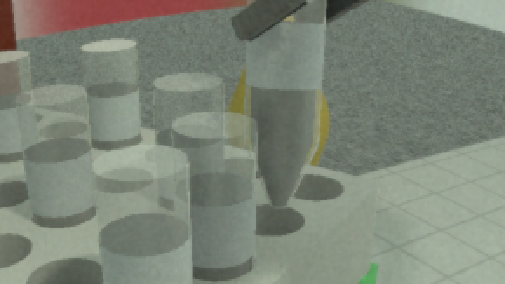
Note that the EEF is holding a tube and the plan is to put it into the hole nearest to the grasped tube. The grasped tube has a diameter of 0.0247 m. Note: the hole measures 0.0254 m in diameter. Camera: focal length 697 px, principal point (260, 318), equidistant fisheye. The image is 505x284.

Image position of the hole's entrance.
(269, 219)
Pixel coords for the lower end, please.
(278, 206)
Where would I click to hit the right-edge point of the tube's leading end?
(287, 206)
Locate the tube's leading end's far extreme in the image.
(278, 203)
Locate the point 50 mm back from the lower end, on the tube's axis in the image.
(284, 58)
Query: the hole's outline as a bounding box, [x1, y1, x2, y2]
[233, 204, 304, 236]
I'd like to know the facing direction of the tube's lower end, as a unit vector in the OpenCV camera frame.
[-0.03, 0.90, 0.44]
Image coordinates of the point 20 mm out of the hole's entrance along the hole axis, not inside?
(270, 167)
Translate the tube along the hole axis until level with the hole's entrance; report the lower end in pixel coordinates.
(277, 229)
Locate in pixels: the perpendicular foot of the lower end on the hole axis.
(269, 196)
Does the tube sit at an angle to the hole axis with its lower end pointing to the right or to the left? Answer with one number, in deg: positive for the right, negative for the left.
-0.5
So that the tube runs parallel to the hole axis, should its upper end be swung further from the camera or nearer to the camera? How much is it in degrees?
Nearer, 9.1°
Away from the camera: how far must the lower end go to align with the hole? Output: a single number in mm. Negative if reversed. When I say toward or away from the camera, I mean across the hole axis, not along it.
8
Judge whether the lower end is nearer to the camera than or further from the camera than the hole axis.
Nearer
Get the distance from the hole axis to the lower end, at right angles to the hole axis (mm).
8 mm
